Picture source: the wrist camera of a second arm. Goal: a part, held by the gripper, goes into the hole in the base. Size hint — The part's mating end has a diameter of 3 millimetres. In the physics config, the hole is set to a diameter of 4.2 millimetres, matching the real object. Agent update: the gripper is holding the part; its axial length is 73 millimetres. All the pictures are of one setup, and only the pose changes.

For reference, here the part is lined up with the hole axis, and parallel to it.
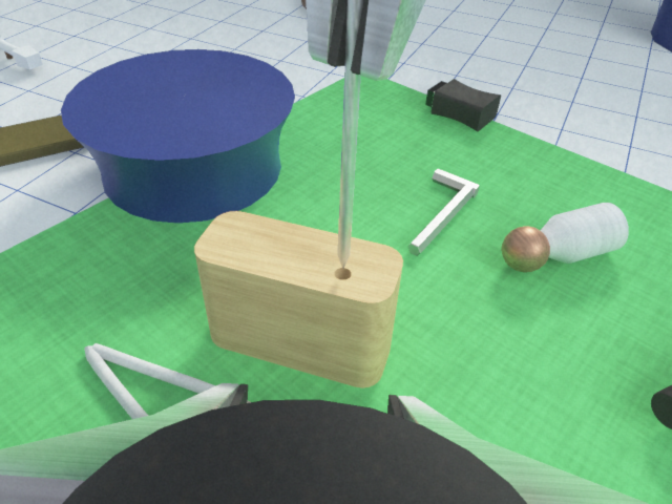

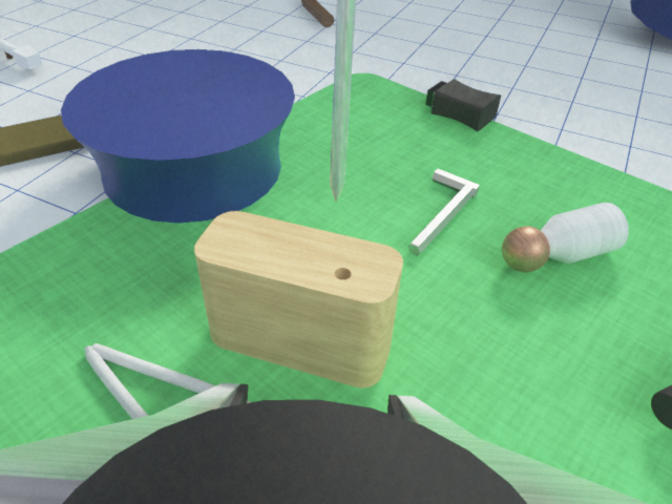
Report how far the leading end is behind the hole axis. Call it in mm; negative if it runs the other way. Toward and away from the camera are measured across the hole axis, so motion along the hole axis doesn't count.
-5
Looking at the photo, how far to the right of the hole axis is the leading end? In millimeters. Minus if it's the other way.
-2
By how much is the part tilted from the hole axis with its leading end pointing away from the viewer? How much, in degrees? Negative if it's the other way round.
2
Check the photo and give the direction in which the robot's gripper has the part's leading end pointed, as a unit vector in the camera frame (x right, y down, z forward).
[-0.03, 0.71, 0.71]
